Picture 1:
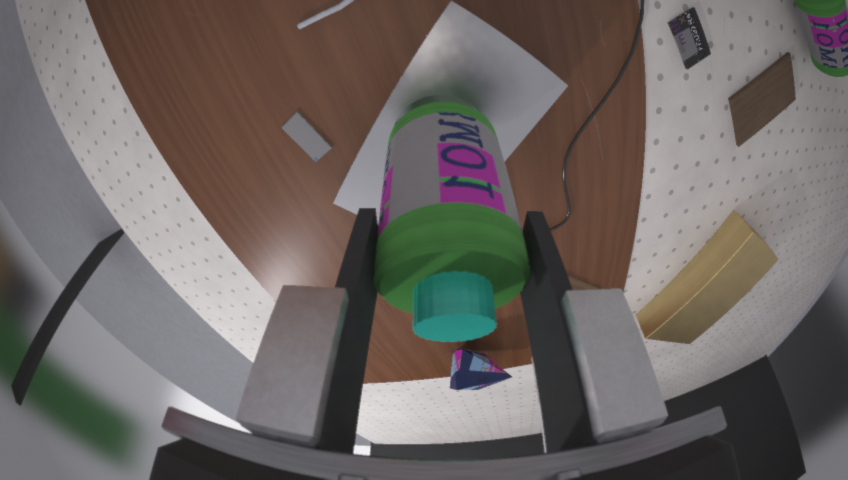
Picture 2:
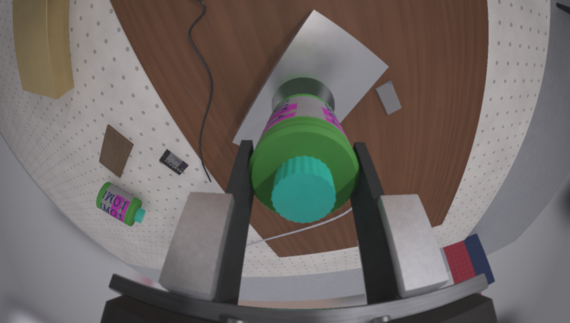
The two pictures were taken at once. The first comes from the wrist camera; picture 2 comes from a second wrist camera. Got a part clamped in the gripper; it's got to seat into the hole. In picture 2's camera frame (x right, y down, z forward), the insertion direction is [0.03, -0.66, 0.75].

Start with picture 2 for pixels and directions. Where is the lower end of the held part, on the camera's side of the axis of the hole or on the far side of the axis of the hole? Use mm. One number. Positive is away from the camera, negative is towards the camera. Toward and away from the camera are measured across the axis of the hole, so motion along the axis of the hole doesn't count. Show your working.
Picture 2: leading end at [303, 126], hole at [303, 107]
Picture 1: leading end at [442, 146], hole at [440, 141]
Let g be the gap along the axis, d the offset away from picture 2's camera, and s the offset to the right in picture 2
s ≈ -1.2 mm
In picture 2 it looks 13.1 mm out along the axis: 0.45 g + 0.89 d + 0.01 s = 13.1
In picture 1 it looks 2.0 mm out along the axis: 0.4 g - 0.91 d + 0.06 s = 2.0
Solving: g = 18.0 mm, d = 5.6 mm
So: 5.6

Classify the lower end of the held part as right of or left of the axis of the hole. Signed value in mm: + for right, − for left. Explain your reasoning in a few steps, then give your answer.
Leading end at [303, 126], hole at [303, 107]
Gap along the axis ≈ 18.0 mm
Pushed straight in, it lands at [302, 113]
Its miss has a component of 1.6 px left
Scale that way ≈ 1.33 px/mm
Offset = 1.6 / 1.33 = 1.2 mm
So: -1.2

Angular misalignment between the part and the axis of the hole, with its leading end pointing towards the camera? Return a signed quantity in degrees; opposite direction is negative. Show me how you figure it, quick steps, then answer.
If it were straight, the part would be seen about 32° from end-on
It's seen about 19° from end-on
Its rear end leans 32 - 19 = 13° towards the camera, so its leading end points away from the camera
So: -13

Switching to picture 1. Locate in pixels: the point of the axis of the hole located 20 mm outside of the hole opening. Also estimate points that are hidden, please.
[441, 159]

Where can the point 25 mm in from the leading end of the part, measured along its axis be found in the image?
[446, 186]

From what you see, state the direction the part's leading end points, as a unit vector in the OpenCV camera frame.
[-0.01, -0.81, 0.58]

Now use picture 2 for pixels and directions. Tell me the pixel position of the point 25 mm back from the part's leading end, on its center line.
[303, 140]

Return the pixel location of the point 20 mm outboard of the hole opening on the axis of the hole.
[304, 120]

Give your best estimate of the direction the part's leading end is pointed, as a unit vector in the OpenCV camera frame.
[0.07, -0.48, 0.88]

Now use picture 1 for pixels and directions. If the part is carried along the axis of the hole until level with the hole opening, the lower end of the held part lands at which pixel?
[442, 130]
